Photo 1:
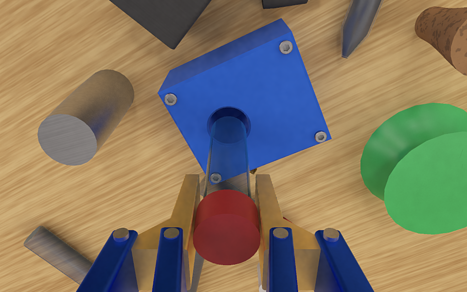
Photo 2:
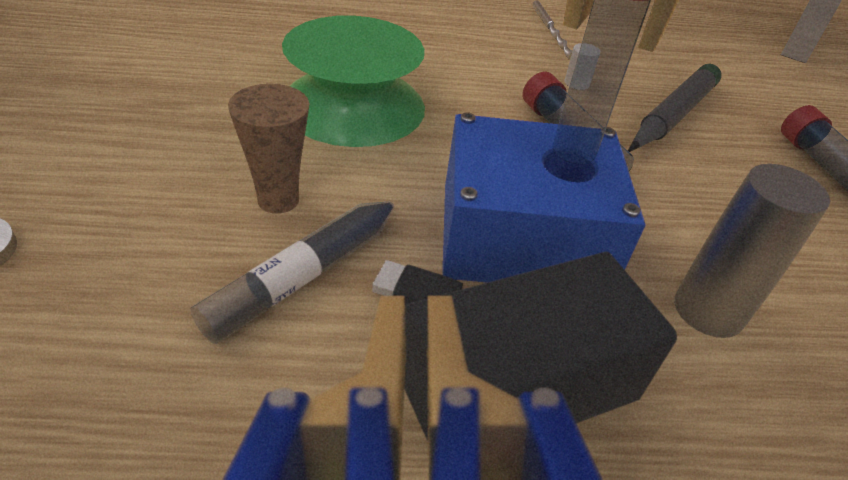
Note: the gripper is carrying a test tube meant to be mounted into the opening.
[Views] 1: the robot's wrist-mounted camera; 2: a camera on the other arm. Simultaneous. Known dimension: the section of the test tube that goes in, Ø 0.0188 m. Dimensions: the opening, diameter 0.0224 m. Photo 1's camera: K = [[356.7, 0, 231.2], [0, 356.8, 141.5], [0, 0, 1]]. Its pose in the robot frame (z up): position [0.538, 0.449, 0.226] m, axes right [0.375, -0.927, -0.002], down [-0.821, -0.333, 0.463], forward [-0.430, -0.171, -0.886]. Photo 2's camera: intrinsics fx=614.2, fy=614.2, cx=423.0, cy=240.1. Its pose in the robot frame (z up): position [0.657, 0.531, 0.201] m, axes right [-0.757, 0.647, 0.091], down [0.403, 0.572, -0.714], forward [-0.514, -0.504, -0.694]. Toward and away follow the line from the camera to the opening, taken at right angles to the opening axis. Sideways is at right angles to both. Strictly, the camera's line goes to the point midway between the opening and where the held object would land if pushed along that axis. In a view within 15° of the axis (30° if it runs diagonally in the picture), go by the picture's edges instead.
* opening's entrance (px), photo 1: [228, 126]
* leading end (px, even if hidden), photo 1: [228, 131]
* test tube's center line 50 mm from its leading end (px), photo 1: [227, 184]
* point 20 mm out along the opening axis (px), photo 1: [228, 143]
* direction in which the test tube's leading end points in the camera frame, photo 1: [0.00, -0.46, 0.89]
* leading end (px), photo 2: [573, 151]
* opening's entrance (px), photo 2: [569, 164]
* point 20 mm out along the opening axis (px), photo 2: [582, 125]
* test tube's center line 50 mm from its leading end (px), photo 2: [609, 40]
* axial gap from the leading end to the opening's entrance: 6.8 mm
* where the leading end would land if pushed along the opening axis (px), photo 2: [569, 164]
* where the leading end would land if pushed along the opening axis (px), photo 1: [228, 126]
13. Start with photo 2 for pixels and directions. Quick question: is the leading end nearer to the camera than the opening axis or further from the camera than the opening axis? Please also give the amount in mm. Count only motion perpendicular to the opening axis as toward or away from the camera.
nearer, 0.4 mm
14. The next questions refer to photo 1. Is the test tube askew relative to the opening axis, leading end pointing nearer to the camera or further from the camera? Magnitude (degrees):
0 degrees
